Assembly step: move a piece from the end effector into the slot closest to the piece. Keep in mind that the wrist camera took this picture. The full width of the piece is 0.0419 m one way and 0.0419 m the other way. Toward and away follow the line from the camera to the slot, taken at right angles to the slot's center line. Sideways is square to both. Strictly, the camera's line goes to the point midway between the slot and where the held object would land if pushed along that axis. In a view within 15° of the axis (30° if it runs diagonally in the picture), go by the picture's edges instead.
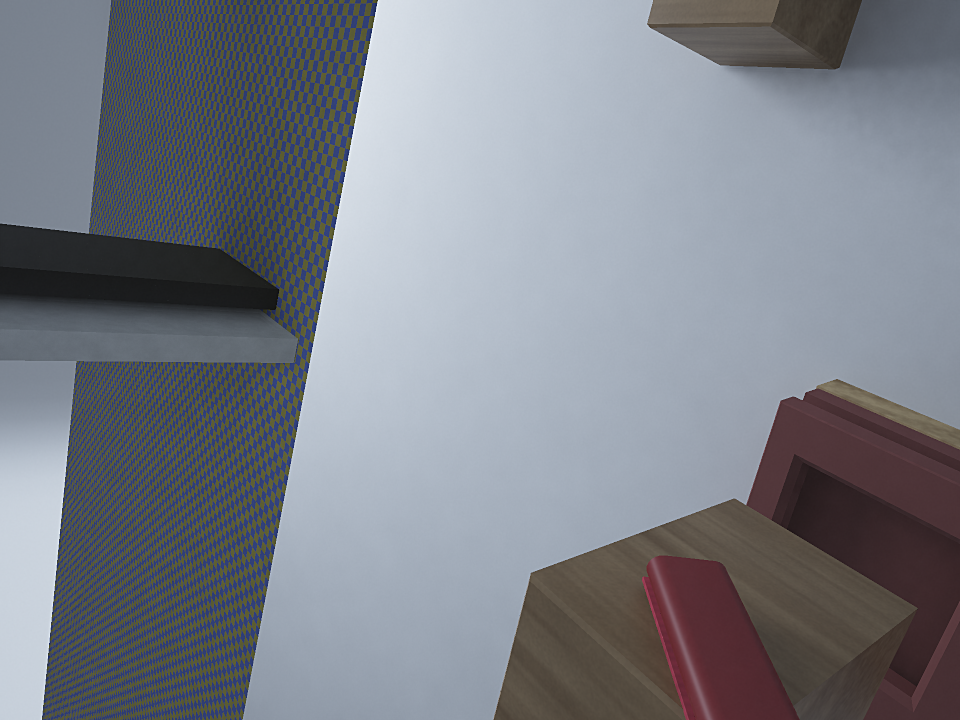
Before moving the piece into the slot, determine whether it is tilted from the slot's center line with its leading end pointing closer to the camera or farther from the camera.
Farther

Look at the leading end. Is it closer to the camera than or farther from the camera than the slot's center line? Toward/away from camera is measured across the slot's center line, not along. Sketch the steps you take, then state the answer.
Leading end at (787, 623), slot at (851, 577)
Gap along the axis ≈ 34.6 mm
Pushed straight in, it lands at (857, 574)
Its miss has a component of 6.6 px closer to the camera
Scale that way ≈ 3.31 px/mm
Offset = 6.6 / 3.31 = 2.0 mm
So: Closer

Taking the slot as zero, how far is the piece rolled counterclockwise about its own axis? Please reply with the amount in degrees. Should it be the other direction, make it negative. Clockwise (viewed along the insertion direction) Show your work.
Across its leading end, its midline runs from (713, 571) to (875, 685)
Matched to the slot, that would run from (713, 571) to (875, 685)
So it's rolled about 0°
So: 0

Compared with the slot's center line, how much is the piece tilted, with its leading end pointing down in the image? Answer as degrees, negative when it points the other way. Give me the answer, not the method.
1

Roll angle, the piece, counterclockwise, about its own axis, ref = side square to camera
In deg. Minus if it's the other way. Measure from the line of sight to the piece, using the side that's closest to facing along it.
26

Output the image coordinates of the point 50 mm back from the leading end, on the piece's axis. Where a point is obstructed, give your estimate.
(651, 708)

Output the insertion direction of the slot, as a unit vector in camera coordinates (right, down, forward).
[0.79, -0.14, 0.60]

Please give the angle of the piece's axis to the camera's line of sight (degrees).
35°

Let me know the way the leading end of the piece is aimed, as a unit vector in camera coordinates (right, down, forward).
[0.77, -0.08, 0.63]

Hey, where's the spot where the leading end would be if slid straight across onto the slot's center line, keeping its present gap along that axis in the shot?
(781, 626)
